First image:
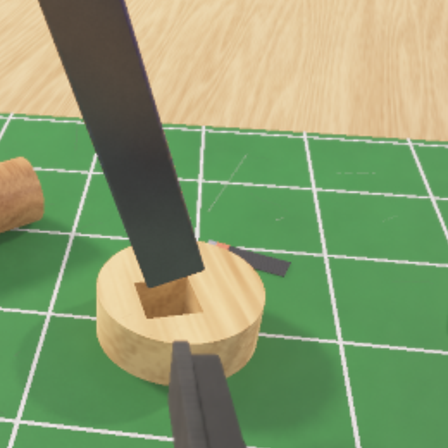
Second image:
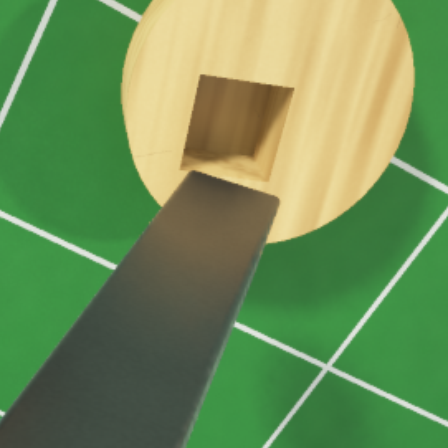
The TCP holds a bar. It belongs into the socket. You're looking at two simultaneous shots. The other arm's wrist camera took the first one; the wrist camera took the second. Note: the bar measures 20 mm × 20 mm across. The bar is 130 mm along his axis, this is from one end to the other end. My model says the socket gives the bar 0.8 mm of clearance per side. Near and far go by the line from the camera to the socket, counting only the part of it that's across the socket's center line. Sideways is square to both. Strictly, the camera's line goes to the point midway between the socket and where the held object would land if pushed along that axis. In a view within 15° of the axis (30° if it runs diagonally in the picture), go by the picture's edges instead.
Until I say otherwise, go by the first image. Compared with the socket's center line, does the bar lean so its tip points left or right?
Right

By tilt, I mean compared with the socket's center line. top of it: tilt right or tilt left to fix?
right

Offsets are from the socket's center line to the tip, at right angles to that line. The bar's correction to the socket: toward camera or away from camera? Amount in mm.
Away from camera, 14.2 mm.

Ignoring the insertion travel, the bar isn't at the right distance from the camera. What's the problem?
It's too close to the camera.

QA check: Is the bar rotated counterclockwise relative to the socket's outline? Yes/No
No

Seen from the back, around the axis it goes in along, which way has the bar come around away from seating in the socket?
Clockwise

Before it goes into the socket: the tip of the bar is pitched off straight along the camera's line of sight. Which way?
Away from the lens

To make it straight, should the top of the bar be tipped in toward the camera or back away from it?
It should be tipped 7 degrees back away from the camera.
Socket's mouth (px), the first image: (167, 297)
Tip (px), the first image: (170, 260)
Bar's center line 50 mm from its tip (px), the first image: (129, 138)
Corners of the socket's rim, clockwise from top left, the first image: (133, 282), (187, 276), (203, 312), (146, 319)
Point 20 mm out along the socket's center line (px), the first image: (171, 254)
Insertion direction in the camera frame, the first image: [0.00, 0.77, 0.63]
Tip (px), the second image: (220, 228)
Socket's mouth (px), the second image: (235, 130)
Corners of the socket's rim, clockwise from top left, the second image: (200, 73), (294, 88), (268, 182), (179, 169)
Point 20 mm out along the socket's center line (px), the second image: (251, 156)
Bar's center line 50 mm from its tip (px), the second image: (166, 326)
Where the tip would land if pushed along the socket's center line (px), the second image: (202, 184)
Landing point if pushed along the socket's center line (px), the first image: (165, 321)
